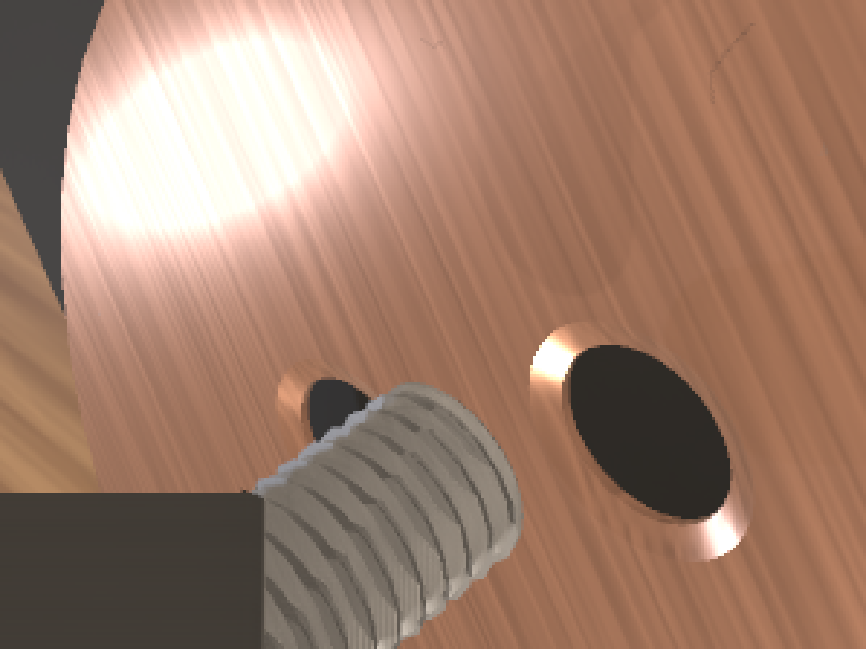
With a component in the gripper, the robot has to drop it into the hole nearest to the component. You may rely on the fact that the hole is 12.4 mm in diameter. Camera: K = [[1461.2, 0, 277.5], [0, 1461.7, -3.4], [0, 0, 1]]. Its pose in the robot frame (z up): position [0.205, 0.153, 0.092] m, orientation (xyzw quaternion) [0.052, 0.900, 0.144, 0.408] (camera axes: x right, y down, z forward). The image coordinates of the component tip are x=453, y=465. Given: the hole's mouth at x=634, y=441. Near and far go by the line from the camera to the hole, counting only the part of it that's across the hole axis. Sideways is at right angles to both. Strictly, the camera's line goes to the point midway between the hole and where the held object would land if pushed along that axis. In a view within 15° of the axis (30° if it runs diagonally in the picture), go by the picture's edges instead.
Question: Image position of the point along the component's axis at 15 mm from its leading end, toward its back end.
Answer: x=270, y=608
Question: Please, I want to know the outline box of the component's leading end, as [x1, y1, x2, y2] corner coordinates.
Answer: [385, 380, 526, 551]
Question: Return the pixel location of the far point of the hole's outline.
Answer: x=585, y=479
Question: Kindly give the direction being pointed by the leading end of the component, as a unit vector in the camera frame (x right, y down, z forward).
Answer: [0.74, -0.34, 0.58]
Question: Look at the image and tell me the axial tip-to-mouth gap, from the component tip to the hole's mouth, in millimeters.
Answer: 10 mm
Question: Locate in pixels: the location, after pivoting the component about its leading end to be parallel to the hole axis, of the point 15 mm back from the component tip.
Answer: x=276, y=603
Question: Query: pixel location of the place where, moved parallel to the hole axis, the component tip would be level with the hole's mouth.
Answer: x=554, y=387
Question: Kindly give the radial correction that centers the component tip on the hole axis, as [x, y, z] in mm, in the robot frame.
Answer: [-5.8, 2.3, 0.0]
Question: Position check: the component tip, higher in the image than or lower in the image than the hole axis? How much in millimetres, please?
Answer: Higher, 6 mm
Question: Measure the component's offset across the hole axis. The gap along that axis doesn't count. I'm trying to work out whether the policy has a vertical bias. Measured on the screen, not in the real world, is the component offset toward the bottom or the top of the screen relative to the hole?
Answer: Top
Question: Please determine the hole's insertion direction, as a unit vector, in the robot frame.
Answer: [0.00, 0.00, -1.00]
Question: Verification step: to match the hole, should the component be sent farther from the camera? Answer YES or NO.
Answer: NO
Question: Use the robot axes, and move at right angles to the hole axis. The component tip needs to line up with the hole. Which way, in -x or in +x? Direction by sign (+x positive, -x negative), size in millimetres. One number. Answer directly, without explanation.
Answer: -6
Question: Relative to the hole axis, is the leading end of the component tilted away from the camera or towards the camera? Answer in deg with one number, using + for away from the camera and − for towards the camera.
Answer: -3
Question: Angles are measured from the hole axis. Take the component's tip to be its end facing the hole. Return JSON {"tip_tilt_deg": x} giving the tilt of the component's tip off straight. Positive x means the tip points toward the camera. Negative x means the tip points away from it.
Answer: {"tip_tilt_deg": 3}
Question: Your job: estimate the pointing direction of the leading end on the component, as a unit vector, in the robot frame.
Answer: [-0.05, -0.04, -1.00]
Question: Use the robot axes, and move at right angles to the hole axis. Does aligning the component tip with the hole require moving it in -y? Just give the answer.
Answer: No
